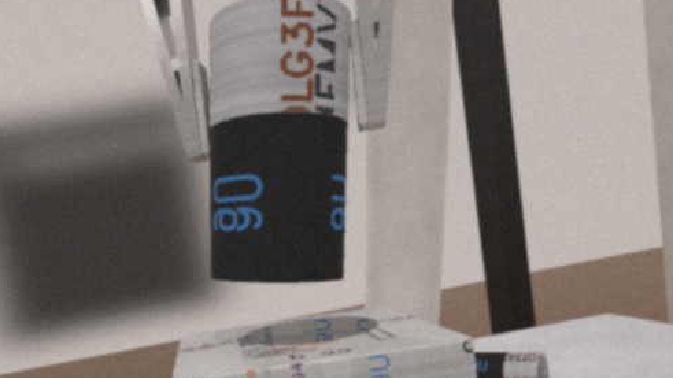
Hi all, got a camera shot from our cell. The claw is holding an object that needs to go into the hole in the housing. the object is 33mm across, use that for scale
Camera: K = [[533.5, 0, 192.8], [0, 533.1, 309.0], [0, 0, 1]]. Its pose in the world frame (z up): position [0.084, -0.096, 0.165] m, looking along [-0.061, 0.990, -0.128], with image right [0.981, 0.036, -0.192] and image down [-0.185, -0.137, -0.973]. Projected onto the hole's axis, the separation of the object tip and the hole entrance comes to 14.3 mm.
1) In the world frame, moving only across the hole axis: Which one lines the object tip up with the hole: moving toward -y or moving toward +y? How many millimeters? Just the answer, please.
1.9 mm +y
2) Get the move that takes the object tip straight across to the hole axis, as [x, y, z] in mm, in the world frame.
[6.8, 1.9, -0.3]
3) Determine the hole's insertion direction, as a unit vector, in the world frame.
[-0.04, -0.01, -1.00]
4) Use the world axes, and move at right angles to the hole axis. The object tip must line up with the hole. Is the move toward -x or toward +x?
+x
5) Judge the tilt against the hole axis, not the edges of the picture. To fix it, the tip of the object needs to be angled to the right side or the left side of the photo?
It needs to be angled to the right side.
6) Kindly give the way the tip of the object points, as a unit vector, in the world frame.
[-0.18, -0.02, -0.98]
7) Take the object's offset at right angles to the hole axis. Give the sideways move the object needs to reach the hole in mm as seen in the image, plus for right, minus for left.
+6.6 mm
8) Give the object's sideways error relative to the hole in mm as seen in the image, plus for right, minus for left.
-6.6 mm
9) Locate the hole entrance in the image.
x=308, y=329
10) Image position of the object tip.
x=275, y=279
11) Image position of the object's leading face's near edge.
x=274, y=283
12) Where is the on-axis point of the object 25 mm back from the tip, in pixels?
x=277, y=177
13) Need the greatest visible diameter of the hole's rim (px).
137
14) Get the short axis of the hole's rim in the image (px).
25
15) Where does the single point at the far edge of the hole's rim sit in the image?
x=306, y=319
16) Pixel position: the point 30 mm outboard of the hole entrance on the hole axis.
x=293, y=212
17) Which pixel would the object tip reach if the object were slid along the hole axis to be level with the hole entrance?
x=283, y=334
